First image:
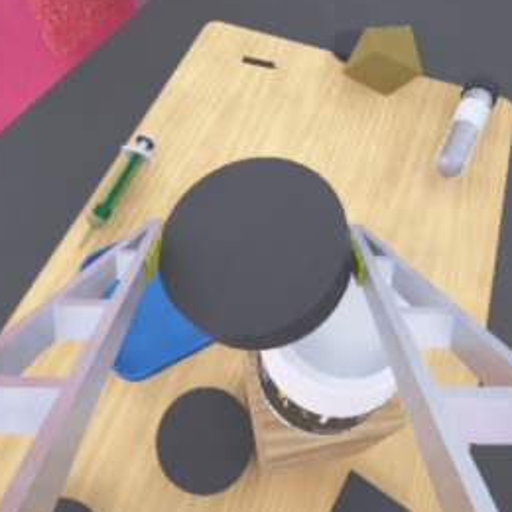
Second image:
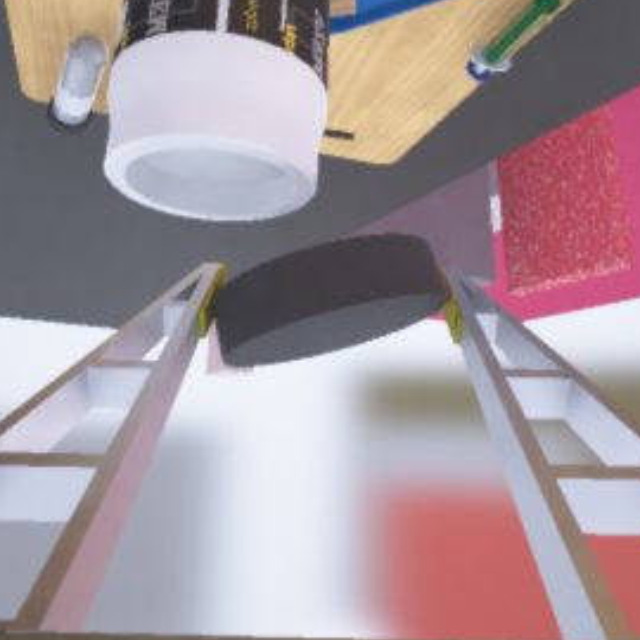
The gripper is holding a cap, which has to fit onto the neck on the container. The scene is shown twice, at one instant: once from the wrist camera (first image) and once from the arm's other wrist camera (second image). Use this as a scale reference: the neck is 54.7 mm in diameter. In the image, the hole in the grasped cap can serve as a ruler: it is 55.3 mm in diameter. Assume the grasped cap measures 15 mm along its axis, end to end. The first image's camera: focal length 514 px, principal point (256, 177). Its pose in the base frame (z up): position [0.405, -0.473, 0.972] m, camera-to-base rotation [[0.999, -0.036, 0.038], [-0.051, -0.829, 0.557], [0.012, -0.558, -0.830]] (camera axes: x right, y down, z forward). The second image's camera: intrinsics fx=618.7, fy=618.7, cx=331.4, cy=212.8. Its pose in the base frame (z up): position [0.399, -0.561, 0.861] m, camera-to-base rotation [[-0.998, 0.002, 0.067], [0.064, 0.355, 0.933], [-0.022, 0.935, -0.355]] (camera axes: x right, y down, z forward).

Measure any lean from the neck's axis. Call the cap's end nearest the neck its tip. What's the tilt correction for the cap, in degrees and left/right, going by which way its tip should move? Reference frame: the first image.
15° left

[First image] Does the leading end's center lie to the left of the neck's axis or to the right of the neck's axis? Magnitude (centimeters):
left, 3.09 cm

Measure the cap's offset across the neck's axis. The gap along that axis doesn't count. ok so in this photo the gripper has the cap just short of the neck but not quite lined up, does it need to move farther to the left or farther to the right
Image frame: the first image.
farther to the right

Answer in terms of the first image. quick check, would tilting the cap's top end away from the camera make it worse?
no

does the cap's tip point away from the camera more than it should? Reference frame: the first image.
yes

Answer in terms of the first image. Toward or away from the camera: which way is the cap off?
Away from the camera

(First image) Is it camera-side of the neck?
No.
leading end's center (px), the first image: (261, 258)
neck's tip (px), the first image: (344, 312)
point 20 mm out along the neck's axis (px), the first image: (353, 290)
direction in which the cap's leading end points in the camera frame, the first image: [0.26, 0.54, 0.80]
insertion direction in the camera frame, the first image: [-0.01, 0.56, 0.83]
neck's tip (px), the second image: (212, 186)
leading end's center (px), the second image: (322, 278)
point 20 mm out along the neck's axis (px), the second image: (205, 259)
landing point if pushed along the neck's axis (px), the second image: (324, 202)
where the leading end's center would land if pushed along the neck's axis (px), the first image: (260, 283)
